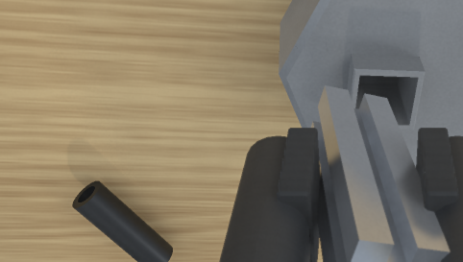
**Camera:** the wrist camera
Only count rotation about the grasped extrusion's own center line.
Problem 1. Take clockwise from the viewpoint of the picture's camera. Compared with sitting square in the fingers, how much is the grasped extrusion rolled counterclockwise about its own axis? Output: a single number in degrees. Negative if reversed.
-18.2
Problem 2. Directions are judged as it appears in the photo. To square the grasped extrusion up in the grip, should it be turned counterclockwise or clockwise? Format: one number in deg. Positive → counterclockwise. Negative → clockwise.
+18.2
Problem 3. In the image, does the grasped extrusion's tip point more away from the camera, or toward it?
Away
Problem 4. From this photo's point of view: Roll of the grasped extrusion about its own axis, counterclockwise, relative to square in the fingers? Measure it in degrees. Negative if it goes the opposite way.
-18.2
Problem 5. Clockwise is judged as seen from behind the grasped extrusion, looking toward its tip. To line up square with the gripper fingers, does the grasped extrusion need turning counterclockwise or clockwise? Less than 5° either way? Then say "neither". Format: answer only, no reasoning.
Counterclockwise
